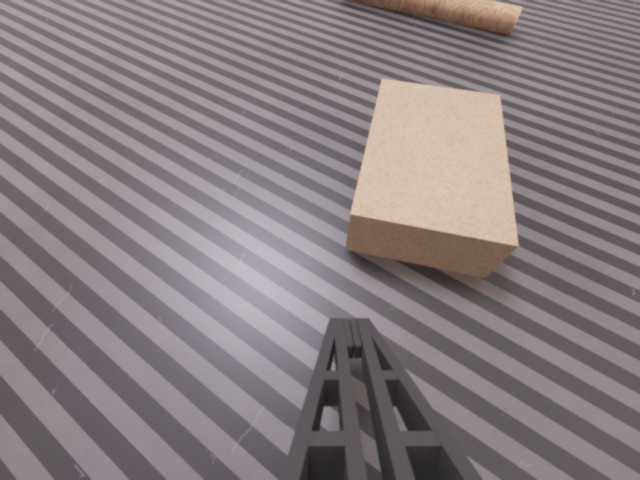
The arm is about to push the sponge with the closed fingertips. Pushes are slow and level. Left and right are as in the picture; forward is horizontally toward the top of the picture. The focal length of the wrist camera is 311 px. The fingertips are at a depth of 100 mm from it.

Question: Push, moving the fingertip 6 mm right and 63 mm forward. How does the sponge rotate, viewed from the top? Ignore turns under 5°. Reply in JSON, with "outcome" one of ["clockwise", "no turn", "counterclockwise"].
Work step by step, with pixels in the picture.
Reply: The push goes from [349, 324] to [356, 179].
In the picture, it goes mostly up.
The center of mass is at [427, 167]. Projected to the push's height, it's at [431, 158].
The push's line passes left of the center of mass.
Pushing up, left of the center of mass, turns it clockwise.
Answer: {"outcome": "clockwise"}
